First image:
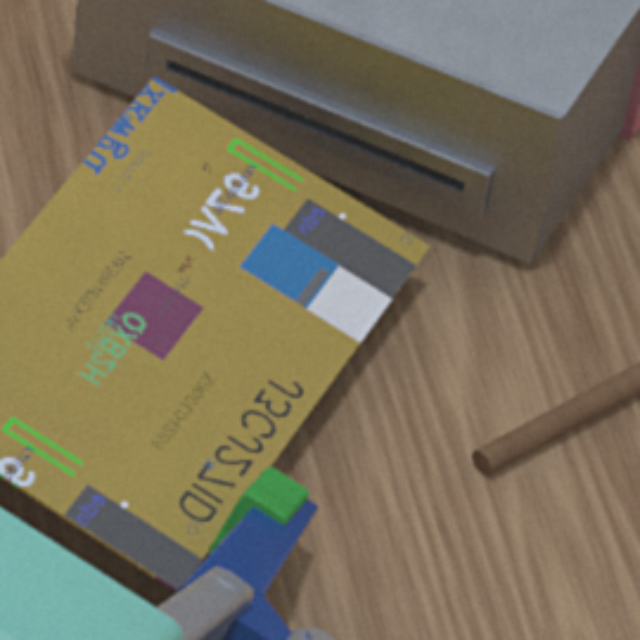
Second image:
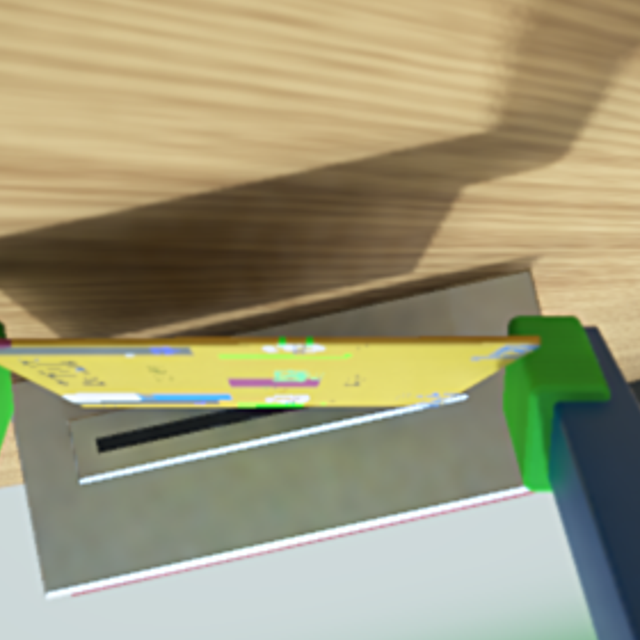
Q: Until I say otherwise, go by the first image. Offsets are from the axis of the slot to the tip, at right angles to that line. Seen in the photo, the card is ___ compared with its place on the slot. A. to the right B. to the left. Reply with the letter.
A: A
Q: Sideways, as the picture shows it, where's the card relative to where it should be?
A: Too far right
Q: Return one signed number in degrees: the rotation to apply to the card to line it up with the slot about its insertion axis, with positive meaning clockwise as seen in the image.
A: -12
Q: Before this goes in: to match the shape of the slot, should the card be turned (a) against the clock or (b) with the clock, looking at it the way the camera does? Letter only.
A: a
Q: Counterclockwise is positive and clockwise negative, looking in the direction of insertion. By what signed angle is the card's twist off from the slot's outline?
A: -12°
